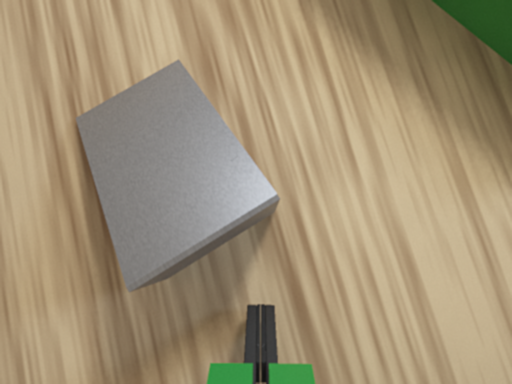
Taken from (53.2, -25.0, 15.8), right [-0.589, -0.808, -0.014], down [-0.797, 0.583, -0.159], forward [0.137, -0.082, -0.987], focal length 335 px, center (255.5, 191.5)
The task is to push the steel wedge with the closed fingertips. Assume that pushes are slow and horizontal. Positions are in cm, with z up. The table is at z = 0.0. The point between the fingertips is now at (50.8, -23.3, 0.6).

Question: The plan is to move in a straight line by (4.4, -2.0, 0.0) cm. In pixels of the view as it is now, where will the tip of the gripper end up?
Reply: (239, 204)

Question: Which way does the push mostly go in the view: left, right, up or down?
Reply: up

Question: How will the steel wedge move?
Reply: It slides, and turns counterclockwise by about 15° (seen from above).

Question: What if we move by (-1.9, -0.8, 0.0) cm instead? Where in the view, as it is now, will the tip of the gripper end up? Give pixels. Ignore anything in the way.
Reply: (302, 338)

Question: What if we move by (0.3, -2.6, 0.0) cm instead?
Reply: (305, 270)

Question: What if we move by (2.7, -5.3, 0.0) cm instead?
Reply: (320, 192)
